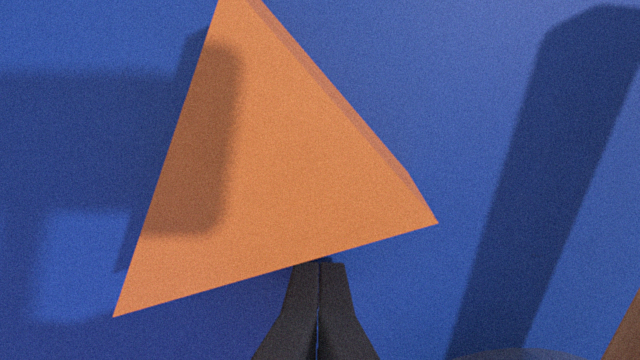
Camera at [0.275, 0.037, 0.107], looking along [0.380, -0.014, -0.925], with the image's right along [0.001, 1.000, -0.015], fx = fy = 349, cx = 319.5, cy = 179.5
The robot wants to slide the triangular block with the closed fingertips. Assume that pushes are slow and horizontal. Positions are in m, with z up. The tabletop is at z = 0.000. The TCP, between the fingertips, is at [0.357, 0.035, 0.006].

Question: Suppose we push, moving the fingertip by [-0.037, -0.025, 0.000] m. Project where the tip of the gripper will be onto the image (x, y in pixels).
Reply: [237, 189]

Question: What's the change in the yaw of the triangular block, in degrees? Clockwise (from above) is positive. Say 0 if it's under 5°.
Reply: 27

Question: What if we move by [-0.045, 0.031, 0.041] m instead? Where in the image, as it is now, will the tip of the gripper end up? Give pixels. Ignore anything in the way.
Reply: [469, 240]
